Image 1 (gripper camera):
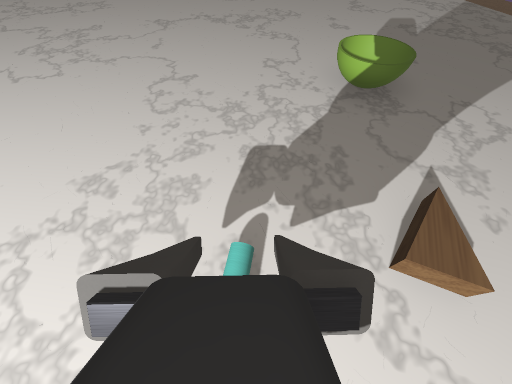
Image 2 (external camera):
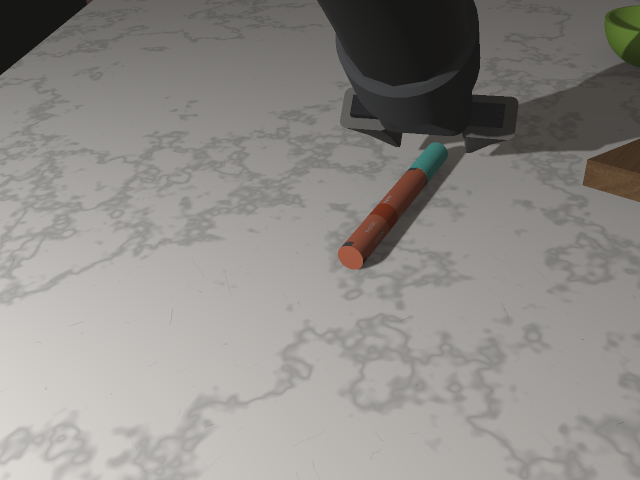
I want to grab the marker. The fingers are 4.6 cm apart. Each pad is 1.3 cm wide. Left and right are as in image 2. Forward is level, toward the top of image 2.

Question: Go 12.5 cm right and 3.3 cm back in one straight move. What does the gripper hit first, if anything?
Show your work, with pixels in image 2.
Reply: Path of the gripper's tip: [433, 141] to [631, 153]
Height above the table: 1.8 cm to 1.8 cm
After 1.9 cm, a finger hits the marker at [426, 148].
Answer: The marker
